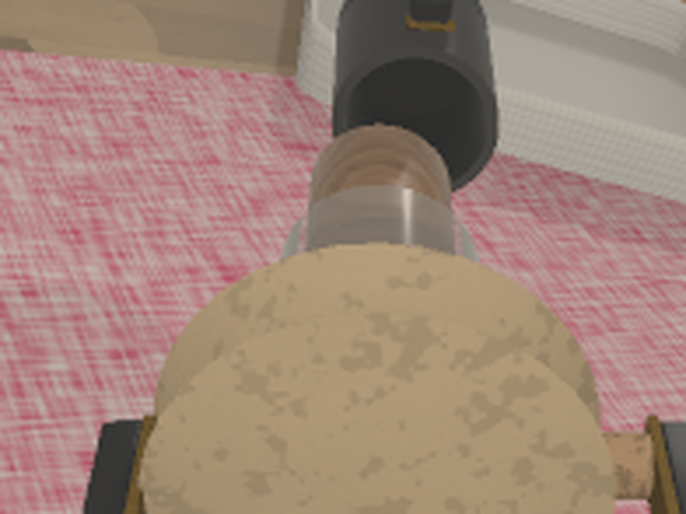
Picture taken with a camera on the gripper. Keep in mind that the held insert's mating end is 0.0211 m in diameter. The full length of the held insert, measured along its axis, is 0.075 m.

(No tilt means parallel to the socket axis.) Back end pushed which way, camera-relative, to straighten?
Away from the camera.

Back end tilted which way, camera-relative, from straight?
Toward the camera.

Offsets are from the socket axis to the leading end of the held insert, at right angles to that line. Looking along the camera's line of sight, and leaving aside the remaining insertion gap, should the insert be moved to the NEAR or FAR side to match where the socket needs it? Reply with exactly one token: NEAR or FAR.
NEAR

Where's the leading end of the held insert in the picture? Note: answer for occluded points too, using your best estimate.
(380, 186)

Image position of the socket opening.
(416, 126)

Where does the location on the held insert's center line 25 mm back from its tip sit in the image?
(381, 274)

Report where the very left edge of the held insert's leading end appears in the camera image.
(314, 186)

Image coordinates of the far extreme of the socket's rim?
(416, 190)

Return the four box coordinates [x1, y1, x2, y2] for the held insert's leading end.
[314, 125, 446, 244]

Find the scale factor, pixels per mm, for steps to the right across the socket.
6.4

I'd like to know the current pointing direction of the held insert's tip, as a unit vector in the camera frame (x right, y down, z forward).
[-0.09, -0.67, 0.74]

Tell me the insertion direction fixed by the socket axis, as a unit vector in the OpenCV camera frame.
[-0.08, -0.70, 0.71]
